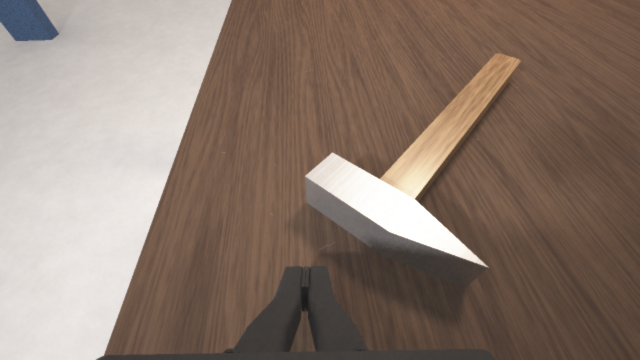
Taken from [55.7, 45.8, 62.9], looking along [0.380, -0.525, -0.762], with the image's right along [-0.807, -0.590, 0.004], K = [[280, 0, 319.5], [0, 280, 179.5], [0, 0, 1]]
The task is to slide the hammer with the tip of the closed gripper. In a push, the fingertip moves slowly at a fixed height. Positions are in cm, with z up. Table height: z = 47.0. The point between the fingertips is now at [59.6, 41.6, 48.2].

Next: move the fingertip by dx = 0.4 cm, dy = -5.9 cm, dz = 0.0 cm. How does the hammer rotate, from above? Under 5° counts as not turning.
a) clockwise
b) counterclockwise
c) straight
a

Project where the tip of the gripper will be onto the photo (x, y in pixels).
[357, 200]

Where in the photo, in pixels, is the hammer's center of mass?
[387, 196]

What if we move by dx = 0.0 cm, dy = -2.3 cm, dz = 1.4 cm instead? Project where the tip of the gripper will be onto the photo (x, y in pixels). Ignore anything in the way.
[332, 233]
